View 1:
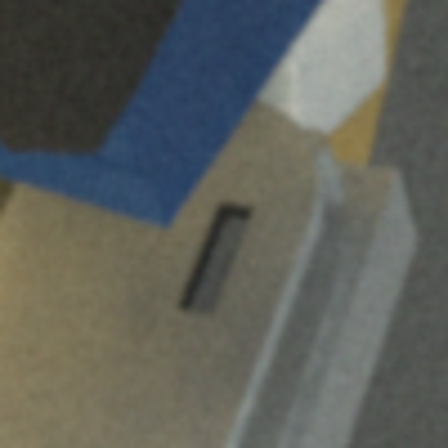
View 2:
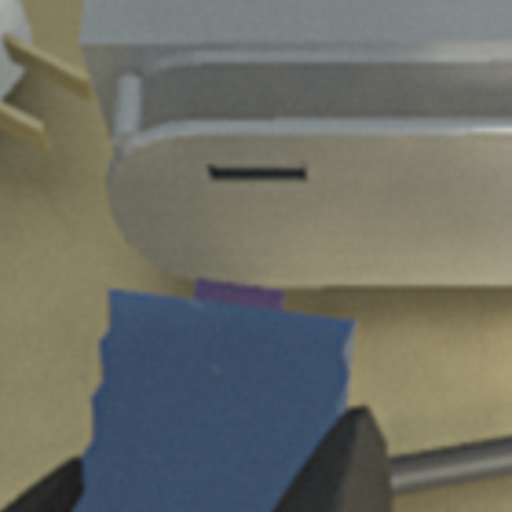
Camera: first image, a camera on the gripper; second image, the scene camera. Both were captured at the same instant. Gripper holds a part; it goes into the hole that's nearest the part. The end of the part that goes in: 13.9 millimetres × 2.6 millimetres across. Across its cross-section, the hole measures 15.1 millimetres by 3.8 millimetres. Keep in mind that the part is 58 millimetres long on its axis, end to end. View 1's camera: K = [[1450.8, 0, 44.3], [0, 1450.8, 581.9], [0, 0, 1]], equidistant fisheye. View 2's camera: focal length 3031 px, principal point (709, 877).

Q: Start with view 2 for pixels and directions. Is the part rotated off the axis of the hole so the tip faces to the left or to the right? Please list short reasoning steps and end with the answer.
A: Tip at (240, 287)
30 mm back along its center line: (218, 449)
If it were straight, that would be at (226, 449)
The difference has a component of 7.9 px to the left
At about 6.53 px/mm, that's 7.9 / 6.53 = 1.2 mm
Its tail end leans asin(1.2 / 30) = 2° that way, so its tip points to the right
Final answer: right
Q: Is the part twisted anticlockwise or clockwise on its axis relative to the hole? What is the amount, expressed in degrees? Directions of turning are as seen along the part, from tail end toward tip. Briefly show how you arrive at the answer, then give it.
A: Across its tip, its midline runs from (198, 282) to (281, 293)
Matched to the hole, that would run from (199, 286) to (281, 288)
So it's rolled about 10° clockwise
Final answer: 10° clockwise
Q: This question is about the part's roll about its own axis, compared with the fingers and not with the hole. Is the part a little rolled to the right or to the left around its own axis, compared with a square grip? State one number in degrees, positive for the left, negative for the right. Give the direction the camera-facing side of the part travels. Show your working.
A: Across its tip, its midline runs from (198, 282) to (281, 293)
Square in the fingers, that would run from (204, 294) to (276, 280)
So it's rolled about 31° to the right
Final answer: -31
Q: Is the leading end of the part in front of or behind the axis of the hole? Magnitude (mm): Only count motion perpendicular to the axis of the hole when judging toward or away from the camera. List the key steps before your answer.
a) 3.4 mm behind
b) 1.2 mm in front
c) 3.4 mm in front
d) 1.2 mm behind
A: View 2: tip at (240, 287), hole at (257, 172)
View 1: tip at (172, 136), hole at (215, 257)
Let g be the gap along the axis, d the offset away from view 2's camera, and s the offset to the right in view 2
s ≈ -1.2 mm
In view 2 it looks 18.1 mm out along the axis: 0.81 g + 0.59 d = 18.1
In view 1 it looks 1.7 mm across the axis (right is positive): -0.6 d - 0.8 s = 1.7
Solving: g = 23.2 mm, d = -1.2 mm
Final answer: b
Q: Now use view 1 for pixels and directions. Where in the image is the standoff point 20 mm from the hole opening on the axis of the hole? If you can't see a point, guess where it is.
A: (166, 159)
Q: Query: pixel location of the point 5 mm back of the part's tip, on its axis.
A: (158, 106)
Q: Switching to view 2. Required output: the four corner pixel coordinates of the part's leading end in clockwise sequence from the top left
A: (198, 277), (281, 288), (281, 297), (198, 286)
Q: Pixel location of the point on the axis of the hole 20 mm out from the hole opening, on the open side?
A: (249, 275)
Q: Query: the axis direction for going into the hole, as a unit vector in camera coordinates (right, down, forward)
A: [0.01, -0.92, 0.40]
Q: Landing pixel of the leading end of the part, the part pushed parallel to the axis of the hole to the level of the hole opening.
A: (250, 167)
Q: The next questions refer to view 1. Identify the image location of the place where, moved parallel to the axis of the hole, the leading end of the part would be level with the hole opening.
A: (228, 252)
